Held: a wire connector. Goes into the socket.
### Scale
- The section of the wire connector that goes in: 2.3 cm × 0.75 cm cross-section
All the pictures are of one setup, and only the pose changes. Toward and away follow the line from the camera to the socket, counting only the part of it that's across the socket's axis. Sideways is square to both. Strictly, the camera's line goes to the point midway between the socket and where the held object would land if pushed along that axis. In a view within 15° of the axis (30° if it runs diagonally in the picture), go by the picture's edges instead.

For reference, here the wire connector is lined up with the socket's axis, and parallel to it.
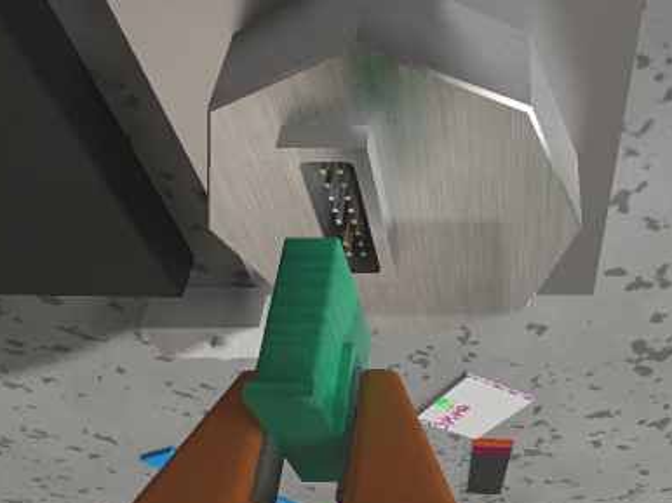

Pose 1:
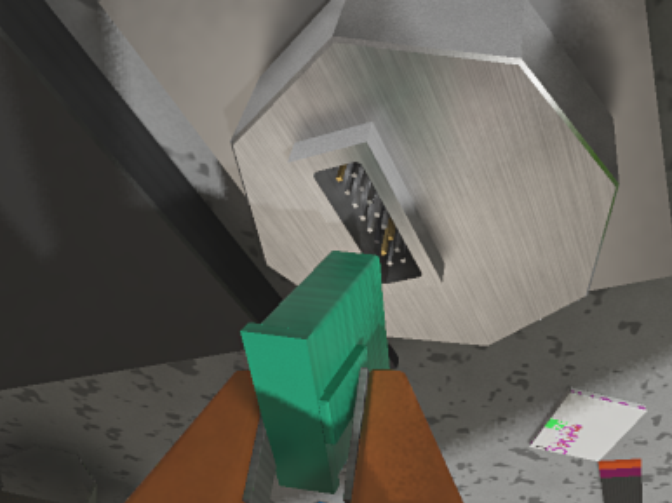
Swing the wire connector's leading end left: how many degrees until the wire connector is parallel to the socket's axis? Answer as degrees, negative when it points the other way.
14
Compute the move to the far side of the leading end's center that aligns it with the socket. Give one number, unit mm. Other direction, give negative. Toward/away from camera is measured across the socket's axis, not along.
-6.1
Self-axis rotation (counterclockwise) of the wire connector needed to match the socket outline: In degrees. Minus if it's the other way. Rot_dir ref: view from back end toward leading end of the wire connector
17
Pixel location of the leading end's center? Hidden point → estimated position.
[363, 321]
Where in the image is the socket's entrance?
[371, 228]

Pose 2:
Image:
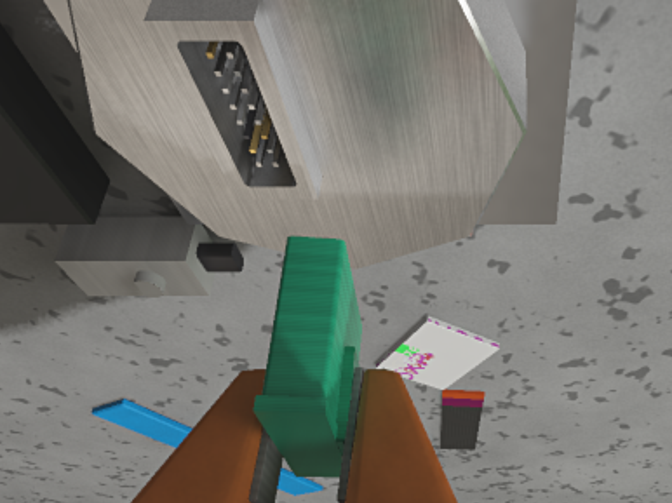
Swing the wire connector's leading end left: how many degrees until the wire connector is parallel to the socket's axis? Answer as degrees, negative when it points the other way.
-1
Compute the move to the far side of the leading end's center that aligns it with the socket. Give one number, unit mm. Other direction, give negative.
-9.8
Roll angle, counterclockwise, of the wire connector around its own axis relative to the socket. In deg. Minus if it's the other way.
-6
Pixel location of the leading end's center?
[328, 286]
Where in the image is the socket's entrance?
[243, 122]

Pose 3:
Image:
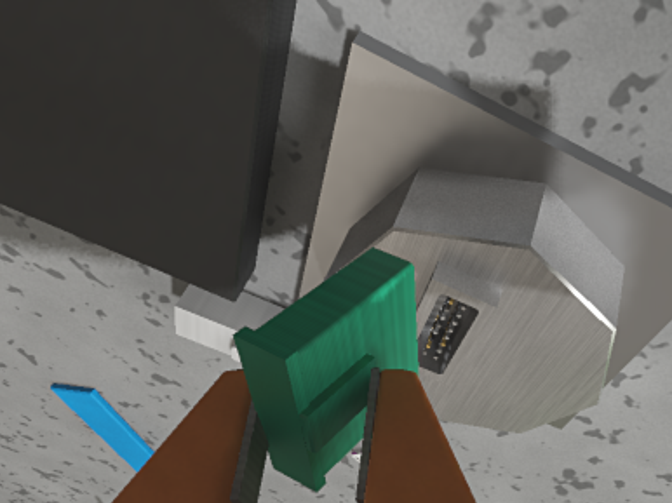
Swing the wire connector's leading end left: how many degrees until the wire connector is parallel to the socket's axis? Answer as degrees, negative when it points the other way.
21
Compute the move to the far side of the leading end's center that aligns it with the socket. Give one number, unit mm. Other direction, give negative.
22.4
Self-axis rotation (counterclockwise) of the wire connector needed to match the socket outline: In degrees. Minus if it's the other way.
-23
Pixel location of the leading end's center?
[397, 319]
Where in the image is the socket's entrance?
[441, 337]

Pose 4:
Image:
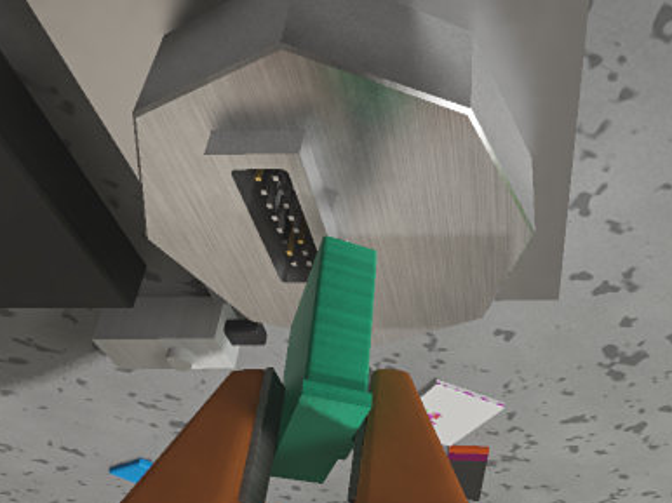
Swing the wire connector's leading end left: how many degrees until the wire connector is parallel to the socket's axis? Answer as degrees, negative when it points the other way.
-1
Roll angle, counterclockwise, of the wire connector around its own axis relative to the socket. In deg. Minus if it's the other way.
-27
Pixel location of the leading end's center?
[331, 291]
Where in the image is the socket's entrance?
[284, 231]

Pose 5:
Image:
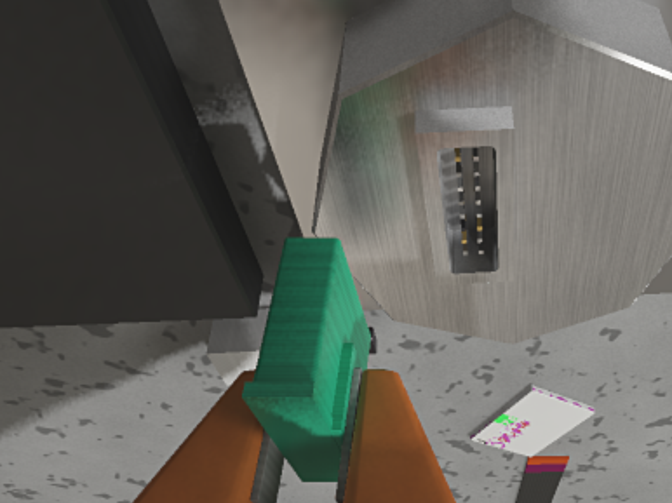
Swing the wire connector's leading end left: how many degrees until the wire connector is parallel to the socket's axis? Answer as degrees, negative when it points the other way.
4
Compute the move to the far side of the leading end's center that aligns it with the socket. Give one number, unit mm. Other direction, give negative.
-9.2
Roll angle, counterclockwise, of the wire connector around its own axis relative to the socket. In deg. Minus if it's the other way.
0
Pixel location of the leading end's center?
[332, 291]
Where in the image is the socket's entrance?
[470, 216]

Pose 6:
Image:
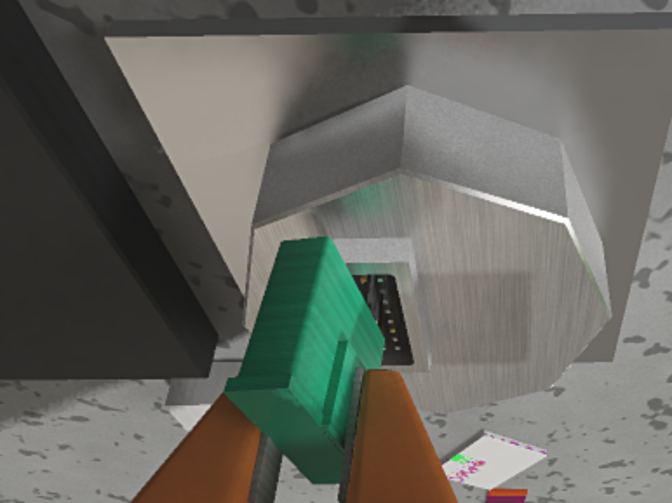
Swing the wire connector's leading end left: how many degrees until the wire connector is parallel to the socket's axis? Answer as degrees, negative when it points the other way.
4
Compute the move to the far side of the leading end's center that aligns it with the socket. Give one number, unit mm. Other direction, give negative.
6.8
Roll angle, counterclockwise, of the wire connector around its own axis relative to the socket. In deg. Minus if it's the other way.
10
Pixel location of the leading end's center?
[337, 294]
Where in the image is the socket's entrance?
[381, 324]

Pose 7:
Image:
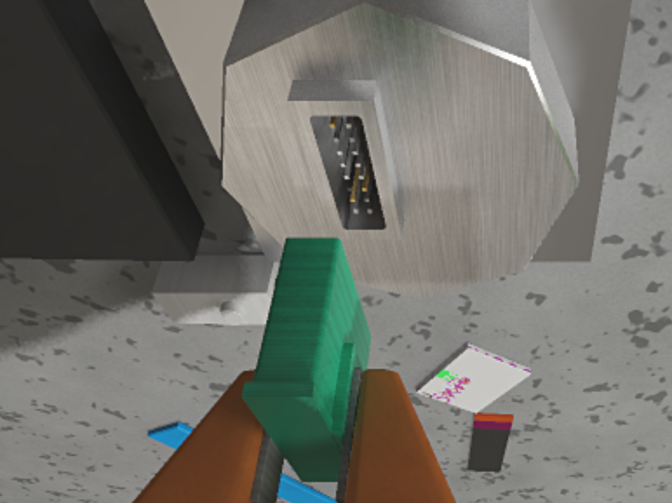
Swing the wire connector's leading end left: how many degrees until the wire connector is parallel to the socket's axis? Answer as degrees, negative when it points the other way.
0
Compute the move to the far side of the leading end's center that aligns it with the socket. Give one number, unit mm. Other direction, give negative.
0.0
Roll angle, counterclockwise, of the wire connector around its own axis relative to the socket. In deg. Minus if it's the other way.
0
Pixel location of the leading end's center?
[332, 291]
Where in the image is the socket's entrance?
[351, 178]
